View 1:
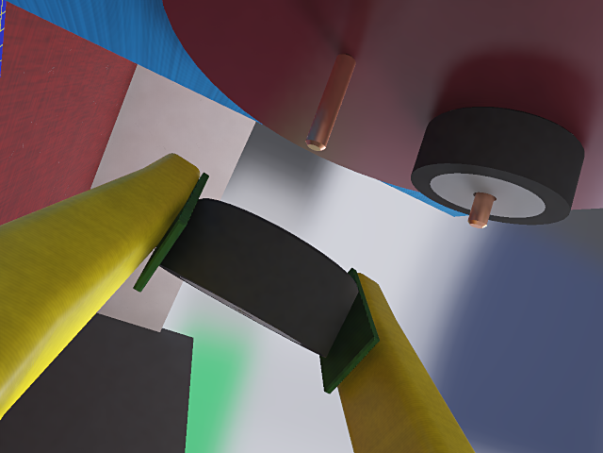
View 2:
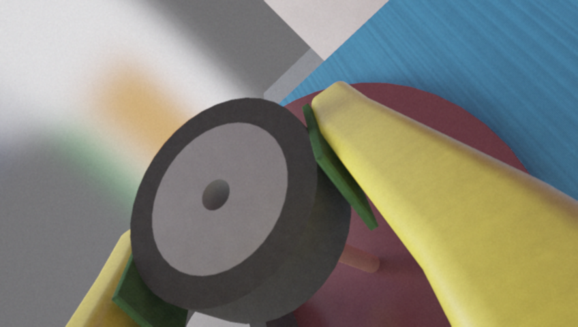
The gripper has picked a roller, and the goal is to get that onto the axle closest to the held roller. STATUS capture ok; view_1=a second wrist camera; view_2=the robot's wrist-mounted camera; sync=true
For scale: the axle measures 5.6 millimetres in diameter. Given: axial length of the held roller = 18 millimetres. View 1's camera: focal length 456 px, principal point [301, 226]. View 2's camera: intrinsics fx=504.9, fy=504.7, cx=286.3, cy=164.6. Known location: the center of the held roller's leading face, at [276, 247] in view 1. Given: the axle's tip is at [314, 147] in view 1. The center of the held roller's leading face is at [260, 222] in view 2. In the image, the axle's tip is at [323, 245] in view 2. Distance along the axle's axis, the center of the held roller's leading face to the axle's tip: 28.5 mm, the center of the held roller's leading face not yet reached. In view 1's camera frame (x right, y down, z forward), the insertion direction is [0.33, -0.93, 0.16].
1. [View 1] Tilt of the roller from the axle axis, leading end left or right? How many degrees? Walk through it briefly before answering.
Leading end at [276, 247]
10 mm back along its center line: [256, 282]
If it were straight, that would be at [262, 285]
The difference has a component of 6.3 px left
At about 4.06 px/mm, that's 6.3 / 4.06 = 1.6 mm
Its back end leans asin(1.6 / 10) = 9° that way, so its leading end points right
So: Right, 9°
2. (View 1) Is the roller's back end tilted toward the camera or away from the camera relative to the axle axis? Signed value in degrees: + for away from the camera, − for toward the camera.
-5
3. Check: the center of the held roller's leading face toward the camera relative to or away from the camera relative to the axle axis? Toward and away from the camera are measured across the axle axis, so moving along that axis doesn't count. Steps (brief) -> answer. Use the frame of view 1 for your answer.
View 1: leading end at [276, 247], axle at [314, 147]
View 2: leading end at [260, 222], axle at [323, 245]
Let g be the gap along the axis, d the offset away from view 1's camera, and s the offset to the right in view 1
s ≈ -0.3 mm
In view 1 it looks 26.3 mm out along the axis: 0.95 g + 0.32 d = 26.3
In view 2 it looks 15.6 mm out along the axis: 0.6 g + 0.74 d + 0.29 s = 15.6
Solving: g = 28.3 mm, d = -1.7 mm
So: Toward
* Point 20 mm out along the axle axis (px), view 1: [288, 217]
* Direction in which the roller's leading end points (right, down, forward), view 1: [0.47, -0.85, 0.25]
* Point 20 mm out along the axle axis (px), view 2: [278, 227]
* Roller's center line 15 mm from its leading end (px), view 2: [223, 199]
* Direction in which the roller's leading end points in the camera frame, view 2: [0.47, 0.41, 0.78]
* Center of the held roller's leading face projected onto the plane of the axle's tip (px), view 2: [328, 248]
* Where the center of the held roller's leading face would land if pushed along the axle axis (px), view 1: [314, 145]
